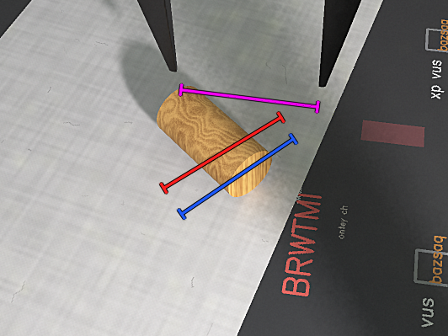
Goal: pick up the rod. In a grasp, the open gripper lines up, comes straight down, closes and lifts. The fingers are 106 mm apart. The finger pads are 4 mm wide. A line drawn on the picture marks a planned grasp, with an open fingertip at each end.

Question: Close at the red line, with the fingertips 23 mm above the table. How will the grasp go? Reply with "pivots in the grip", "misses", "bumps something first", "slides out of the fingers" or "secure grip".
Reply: secure grip
